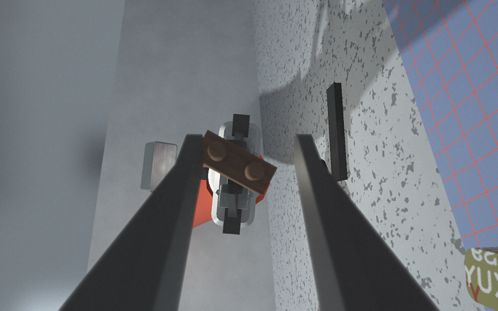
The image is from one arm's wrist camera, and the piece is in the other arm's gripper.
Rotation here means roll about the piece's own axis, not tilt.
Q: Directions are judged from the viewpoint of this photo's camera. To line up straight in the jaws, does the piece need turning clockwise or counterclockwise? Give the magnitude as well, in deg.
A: Counterclockwise, 23°
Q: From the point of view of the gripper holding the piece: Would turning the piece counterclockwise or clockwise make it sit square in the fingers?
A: Clockwise
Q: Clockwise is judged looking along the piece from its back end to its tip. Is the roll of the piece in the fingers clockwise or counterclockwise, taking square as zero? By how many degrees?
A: Counterclockwise, 23°
